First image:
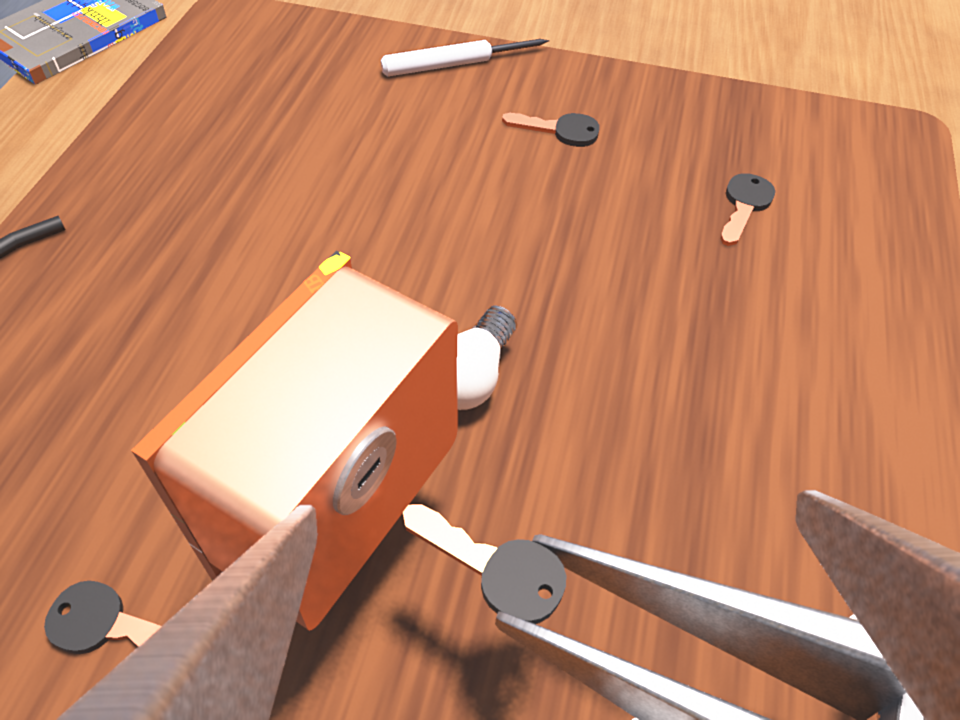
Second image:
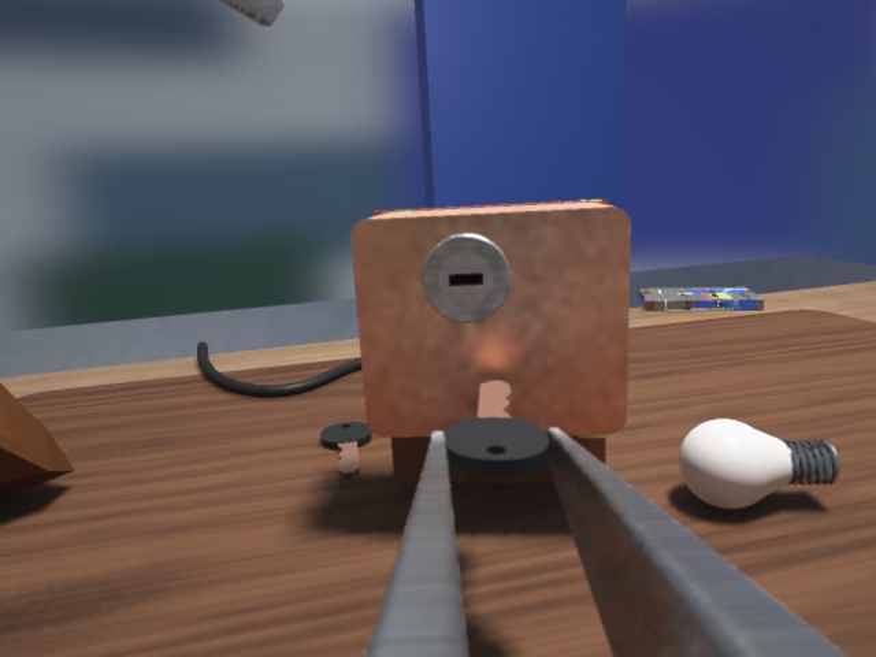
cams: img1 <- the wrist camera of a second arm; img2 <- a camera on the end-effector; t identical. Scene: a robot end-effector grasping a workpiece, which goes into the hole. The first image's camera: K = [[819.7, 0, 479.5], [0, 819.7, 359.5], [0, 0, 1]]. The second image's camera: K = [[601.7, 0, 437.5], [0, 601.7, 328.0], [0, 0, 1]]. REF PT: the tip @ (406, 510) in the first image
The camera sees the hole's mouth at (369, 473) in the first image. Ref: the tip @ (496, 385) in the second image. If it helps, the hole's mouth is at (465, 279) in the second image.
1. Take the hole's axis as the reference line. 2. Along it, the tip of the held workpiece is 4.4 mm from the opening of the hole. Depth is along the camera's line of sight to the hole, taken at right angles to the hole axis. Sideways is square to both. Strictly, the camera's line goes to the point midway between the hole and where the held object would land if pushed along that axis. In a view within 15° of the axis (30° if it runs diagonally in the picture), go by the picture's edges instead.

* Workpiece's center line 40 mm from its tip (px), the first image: (530, 585)
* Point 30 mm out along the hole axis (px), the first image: (471, 533)
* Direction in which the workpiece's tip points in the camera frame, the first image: [-0.85, -0.44, 0.30]
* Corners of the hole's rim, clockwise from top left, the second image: (448, 274), (482, 272), (483, 284), (449, 286)
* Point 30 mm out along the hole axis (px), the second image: (458, 301)
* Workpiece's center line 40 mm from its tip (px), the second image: (496, 449)
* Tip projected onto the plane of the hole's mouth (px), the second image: (496, 380)
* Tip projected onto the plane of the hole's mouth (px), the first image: (393, 503)
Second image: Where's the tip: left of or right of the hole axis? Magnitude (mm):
Right, 8.8 mm
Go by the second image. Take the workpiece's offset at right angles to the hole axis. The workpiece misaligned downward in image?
Yes
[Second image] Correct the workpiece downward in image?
No
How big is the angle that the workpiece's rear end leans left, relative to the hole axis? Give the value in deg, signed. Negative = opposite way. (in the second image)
0
